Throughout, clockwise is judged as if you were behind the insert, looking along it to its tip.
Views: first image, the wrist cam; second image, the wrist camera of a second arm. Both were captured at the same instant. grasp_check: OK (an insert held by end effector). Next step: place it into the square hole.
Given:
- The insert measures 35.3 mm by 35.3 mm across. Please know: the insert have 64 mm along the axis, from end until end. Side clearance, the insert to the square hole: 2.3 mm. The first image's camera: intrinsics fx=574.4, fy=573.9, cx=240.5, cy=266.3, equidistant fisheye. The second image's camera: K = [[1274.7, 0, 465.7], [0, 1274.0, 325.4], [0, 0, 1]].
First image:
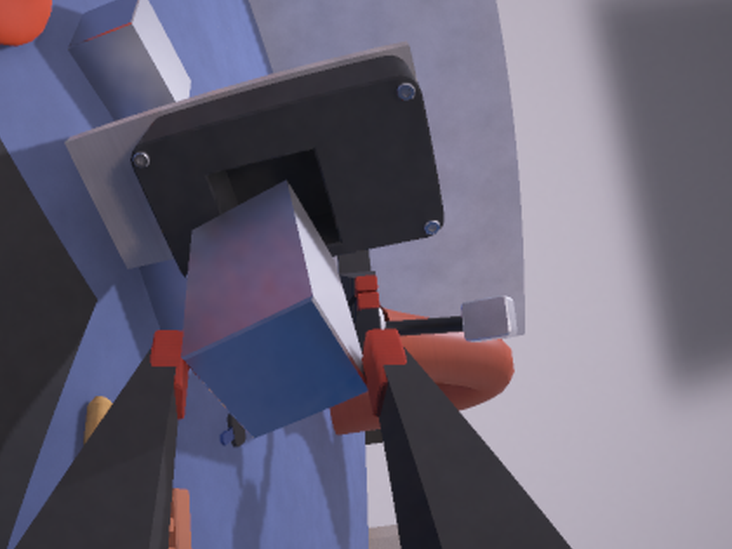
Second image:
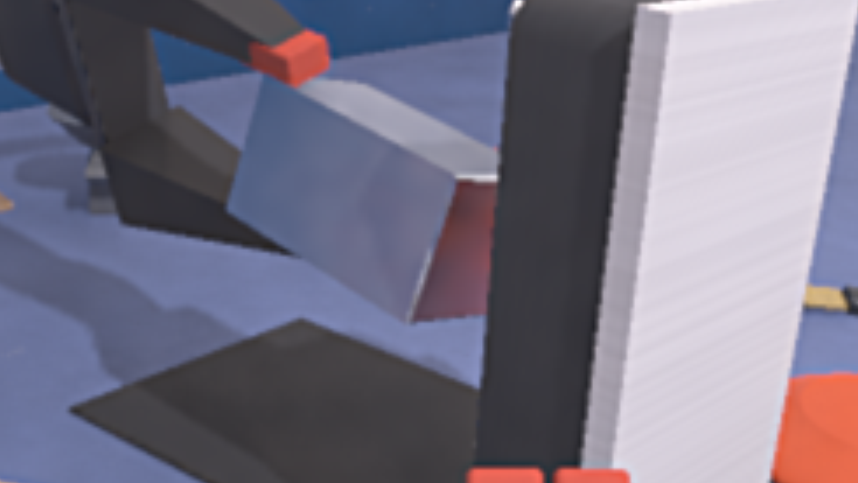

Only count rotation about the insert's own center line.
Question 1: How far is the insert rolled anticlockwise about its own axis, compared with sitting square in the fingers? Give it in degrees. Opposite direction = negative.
30
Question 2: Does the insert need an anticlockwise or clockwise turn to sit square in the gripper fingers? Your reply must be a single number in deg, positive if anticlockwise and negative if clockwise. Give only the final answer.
-30
